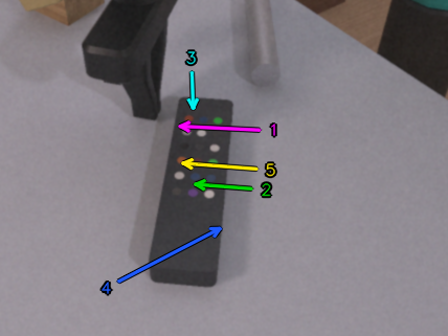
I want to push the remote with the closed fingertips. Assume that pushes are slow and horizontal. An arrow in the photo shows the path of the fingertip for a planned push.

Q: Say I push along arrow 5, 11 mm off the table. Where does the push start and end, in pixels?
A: From (256, 168) to (183, 163)

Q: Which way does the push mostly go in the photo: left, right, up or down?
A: left

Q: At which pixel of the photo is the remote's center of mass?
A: (195, 181)

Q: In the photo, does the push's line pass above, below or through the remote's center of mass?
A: Above it

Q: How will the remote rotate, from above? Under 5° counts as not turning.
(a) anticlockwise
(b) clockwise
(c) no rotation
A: a
